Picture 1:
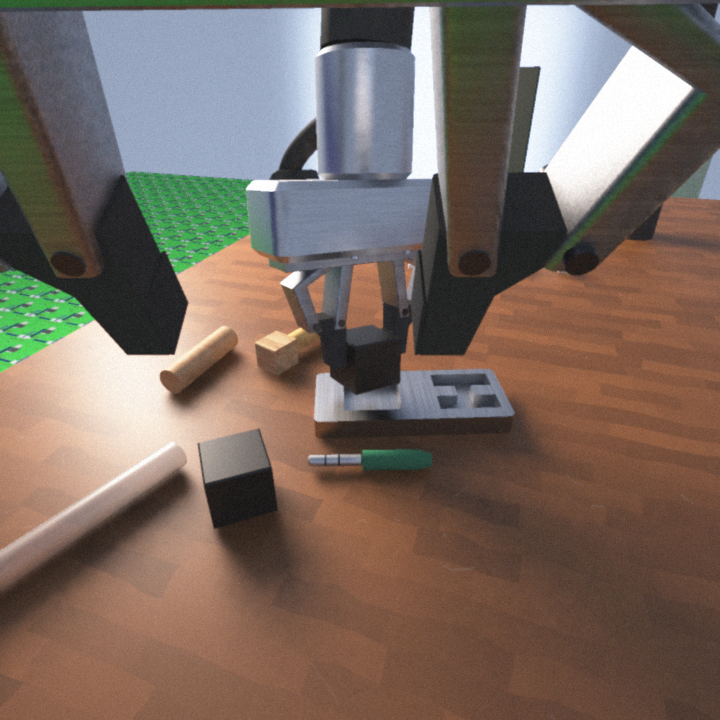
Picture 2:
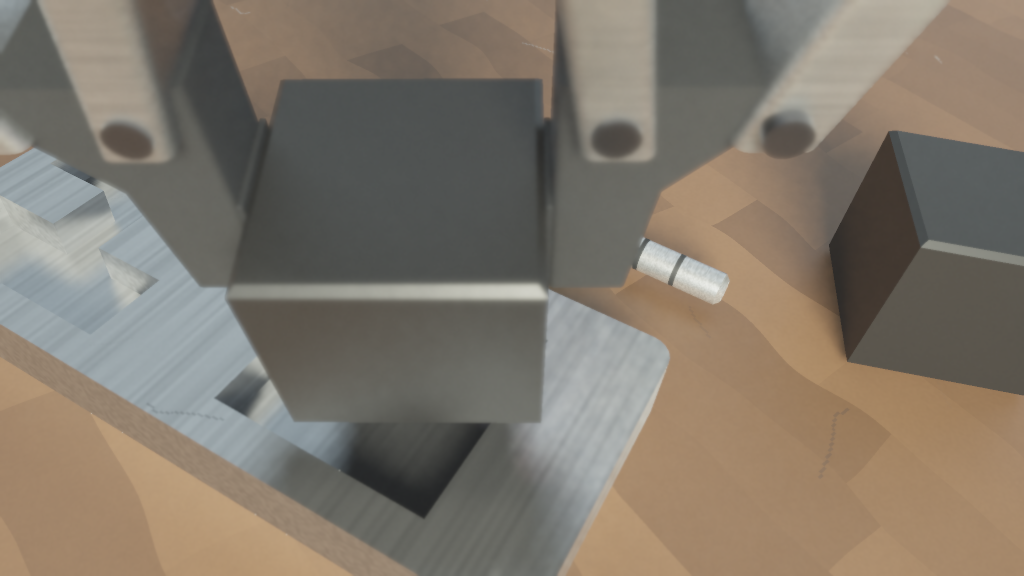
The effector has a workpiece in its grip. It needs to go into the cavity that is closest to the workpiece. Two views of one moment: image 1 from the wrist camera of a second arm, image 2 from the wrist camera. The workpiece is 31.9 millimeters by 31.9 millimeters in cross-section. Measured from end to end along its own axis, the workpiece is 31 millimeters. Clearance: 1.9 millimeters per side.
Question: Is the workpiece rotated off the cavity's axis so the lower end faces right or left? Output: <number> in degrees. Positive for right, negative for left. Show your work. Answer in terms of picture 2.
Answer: Lower end at [426, 321]
30 mm back along its center line: [399, 176]
If it were straight, that would be at [428, 148]
The difference has a component of 29.3 px left
At about 9.02 px/mm, that's 29.3 / 9.02 = 3.2 mm
Its rear end leans asin(3.2 / 30) = 6° that way, so its lower end points right
Final answer: 6
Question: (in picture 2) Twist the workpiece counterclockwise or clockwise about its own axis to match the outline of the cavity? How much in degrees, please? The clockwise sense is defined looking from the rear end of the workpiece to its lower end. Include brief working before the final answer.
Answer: Across its lower end, its midline runs from [320, 321] to [532, 321]
Matched to the cavity, that would run from [340, 279] to [519, 366]
So it's rolled about 29° counterclockwise
Final answer: Clockwise, 29°
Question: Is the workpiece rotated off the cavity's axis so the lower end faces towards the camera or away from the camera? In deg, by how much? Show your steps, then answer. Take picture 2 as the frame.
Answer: Lower end at [426, 321]
30 mm back along its center line: [399, 176]
If it were straight, that would be at [428, 148]
The difference has a component of 24.5 px towards the camera
At about 5.56 px/mm, that's 24.5 / 5.56 = 4.4 mm
Its rear end leans asin(4.4 / 30) = 8° that way, so its lower end points away from the camera
Final answer: Away, 8°
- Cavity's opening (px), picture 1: [371, 392]
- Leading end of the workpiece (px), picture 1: [364, 381]
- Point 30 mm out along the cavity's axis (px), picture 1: [371, 352]
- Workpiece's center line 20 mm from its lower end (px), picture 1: [364, 351]
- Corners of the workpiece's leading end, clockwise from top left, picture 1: [332, 378], [371, 368], [397, 384], [356, 395]
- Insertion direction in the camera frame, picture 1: [0.01, 0.86, 0.52]
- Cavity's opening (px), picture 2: [389, 367]
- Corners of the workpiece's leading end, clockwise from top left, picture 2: [335, 237], [531, 237], [533, 419], [304, 418]
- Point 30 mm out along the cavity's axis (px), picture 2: [383, 219]
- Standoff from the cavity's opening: 11.0 mm
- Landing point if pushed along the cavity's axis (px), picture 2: [425, 368]
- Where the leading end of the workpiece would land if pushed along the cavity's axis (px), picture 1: [364, 395]
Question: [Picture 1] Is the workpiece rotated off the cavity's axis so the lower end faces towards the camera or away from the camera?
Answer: Towards
